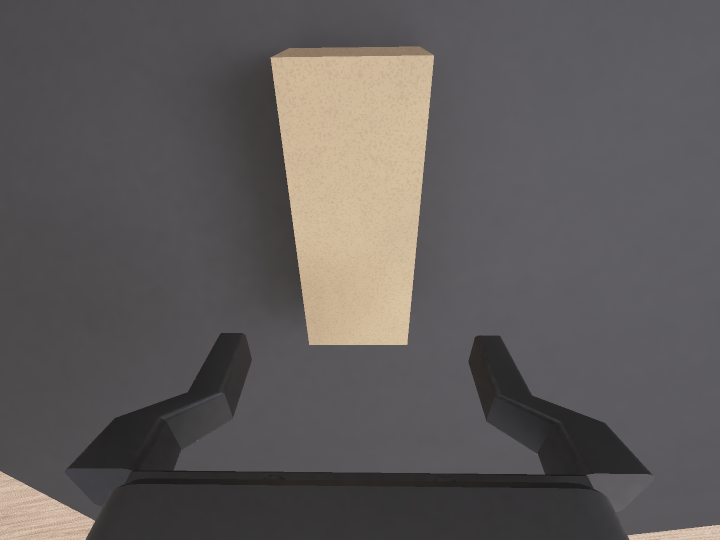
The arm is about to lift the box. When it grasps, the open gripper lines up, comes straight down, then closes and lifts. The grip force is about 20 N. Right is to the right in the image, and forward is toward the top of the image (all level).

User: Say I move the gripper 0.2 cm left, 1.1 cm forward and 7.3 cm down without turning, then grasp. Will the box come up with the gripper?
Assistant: Yes.

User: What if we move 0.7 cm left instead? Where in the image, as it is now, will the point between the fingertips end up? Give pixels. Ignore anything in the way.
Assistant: (339, 348)

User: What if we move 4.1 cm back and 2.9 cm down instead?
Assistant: (360, 362)

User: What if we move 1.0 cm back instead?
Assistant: (360, 368)
